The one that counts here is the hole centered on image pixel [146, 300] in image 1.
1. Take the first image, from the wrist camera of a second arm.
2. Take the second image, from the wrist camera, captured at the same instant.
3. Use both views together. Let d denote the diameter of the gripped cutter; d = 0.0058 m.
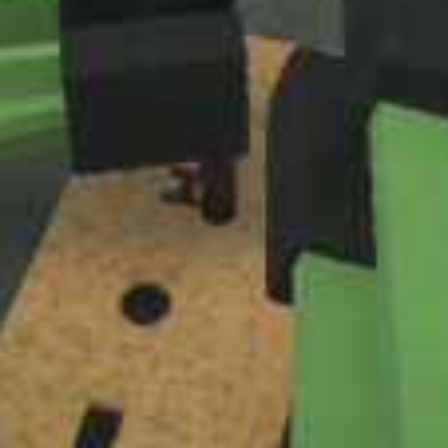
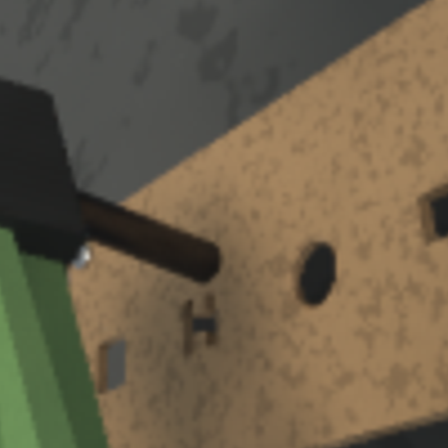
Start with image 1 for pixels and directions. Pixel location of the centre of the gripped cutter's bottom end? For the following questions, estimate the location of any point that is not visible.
(218, 212)

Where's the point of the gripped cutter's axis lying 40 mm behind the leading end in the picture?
(215, 44)

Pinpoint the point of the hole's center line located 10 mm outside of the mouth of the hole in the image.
(142, 258)

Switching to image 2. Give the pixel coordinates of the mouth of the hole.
(310, 272)

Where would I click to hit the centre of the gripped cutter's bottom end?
(210, 264)

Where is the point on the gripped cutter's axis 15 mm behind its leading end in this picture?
(113, 226)

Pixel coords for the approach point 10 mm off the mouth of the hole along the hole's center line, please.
(236, 247)

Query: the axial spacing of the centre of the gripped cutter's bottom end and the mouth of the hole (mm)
1 mm

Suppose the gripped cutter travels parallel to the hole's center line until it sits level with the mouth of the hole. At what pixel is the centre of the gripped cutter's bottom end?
(216, 266)

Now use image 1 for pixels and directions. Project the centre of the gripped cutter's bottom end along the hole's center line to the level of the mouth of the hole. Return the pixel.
(218, 216)

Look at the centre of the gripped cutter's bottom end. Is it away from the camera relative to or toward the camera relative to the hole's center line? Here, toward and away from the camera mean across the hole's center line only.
Away

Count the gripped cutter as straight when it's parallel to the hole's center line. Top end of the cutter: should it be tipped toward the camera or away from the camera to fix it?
away

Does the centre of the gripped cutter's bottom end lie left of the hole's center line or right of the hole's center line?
Right

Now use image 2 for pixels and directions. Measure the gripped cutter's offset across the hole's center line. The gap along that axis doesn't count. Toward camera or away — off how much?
18 mm away from the camera.

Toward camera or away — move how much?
18 mm toward the camera.

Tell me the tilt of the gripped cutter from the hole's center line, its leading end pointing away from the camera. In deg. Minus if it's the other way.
2.2
